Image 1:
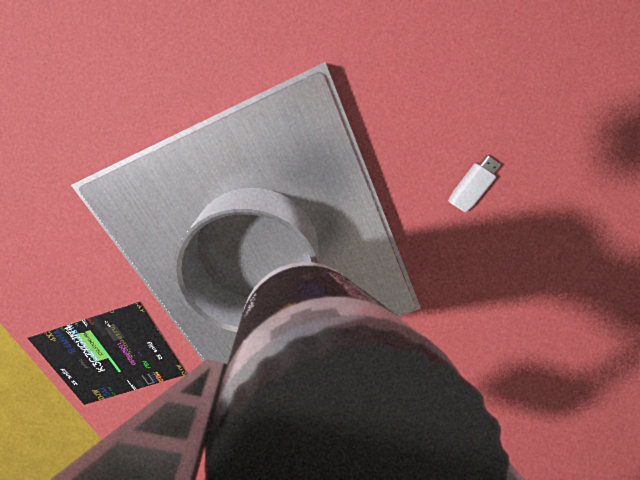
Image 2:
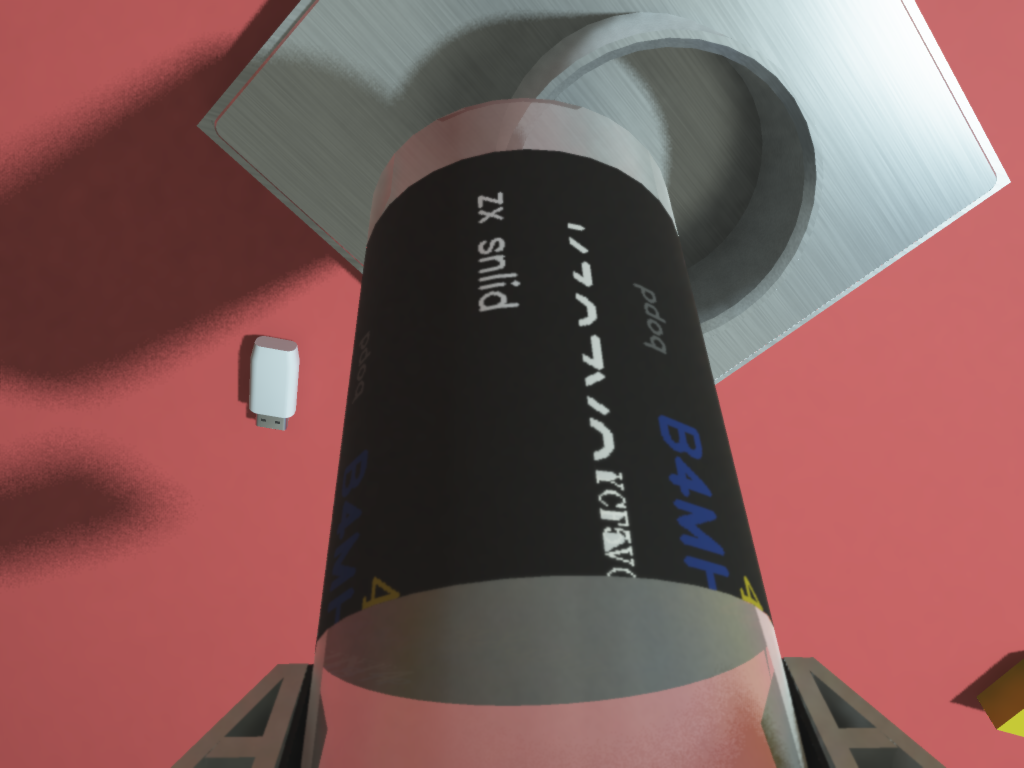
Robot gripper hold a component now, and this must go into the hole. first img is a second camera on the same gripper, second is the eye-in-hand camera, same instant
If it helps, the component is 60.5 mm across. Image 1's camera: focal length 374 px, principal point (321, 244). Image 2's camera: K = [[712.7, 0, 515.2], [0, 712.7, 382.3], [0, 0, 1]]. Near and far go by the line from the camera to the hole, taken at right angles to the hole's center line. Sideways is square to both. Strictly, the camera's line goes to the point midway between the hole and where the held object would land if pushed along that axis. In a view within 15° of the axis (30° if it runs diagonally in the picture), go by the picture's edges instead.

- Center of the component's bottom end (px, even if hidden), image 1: (304, 321)
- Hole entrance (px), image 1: (247, 277)
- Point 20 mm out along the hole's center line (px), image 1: (241, 298)
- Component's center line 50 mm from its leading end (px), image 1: (316, 358)
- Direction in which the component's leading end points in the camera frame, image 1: [-0.14, -0.06, 0.99]
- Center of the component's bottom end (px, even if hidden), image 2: (519, 225)
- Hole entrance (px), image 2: (657, 210)
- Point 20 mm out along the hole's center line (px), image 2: (675, 241)
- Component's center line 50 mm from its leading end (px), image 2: (531, 430)
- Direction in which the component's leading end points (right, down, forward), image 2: [-0.03, -0.81, 0.58]
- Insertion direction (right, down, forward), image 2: [-0.02, -0.54, 0.84]
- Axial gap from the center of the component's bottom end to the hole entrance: 20.6 mm
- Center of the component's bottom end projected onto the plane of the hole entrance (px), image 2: (517, 194)
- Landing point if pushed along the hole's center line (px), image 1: (304, 299)

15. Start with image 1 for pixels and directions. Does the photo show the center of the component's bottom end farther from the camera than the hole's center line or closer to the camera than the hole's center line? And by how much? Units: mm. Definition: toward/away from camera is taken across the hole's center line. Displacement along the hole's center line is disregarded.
Farther, 9.1 mm

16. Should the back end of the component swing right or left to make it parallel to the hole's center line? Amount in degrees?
Left, 2 degrees

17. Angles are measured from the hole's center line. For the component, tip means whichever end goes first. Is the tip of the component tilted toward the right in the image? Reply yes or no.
no

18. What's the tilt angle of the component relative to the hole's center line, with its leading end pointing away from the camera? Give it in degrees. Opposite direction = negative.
22

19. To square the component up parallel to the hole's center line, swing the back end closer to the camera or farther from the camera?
Farther

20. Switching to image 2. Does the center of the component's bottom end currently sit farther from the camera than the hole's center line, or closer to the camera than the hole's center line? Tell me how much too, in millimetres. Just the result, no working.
Closer, 15.2 mm

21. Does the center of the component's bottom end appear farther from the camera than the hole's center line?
No

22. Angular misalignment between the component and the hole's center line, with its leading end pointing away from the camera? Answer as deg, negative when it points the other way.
-21

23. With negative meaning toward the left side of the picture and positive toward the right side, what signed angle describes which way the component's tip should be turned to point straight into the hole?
-7°

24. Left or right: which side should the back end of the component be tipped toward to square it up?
Right
